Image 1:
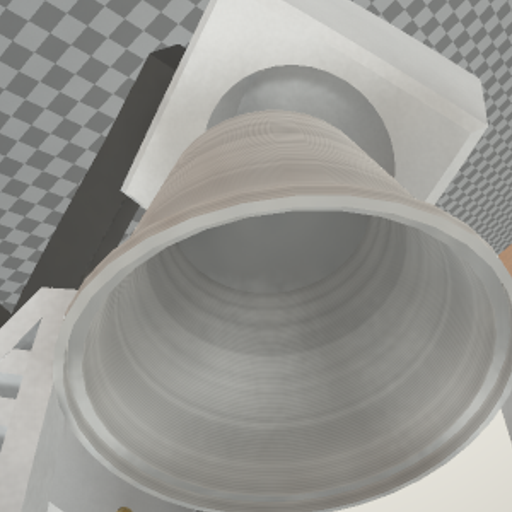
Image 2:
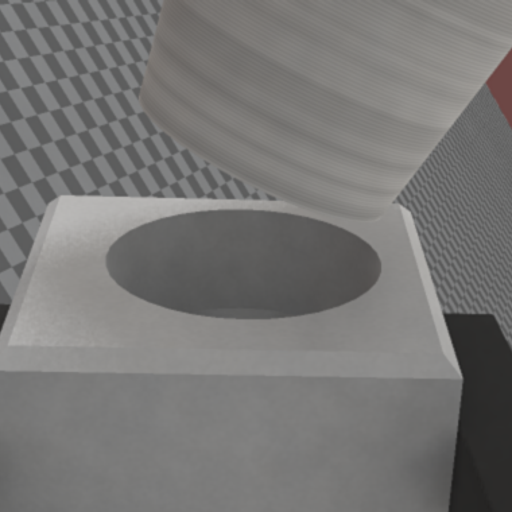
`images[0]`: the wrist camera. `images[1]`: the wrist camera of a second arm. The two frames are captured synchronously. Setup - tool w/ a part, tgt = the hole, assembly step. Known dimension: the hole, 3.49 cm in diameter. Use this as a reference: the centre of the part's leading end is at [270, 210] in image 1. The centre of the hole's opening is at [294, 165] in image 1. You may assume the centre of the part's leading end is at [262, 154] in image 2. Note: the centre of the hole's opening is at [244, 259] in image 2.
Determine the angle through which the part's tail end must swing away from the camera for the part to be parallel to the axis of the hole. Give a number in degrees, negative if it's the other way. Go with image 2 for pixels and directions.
-4
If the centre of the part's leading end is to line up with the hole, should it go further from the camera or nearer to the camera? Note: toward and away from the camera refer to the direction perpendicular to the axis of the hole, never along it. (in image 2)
further
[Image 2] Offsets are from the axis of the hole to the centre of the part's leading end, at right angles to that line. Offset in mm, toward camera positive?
2 mm
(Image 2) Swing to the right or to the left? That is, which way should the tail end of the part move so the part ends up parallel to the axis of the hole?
left
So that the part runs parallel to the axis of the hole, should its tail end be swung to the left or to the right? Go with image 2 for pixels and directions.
left
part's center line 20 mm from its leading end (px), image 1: [282, 292]
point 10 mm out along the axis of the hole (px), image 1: [276, 183]
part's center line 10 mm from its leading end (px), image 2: [299, 79]
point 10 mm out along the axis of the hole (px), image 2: [246, 184]
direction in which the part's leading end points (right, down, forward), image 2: [-0.44, 0.83, 0.34]
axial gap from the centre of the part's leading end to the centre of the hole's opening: 15 mm
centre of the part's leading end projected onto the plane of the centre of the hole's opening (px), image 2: [259, 265]
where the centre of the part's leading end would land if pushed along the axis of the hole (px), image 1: [298, 180]
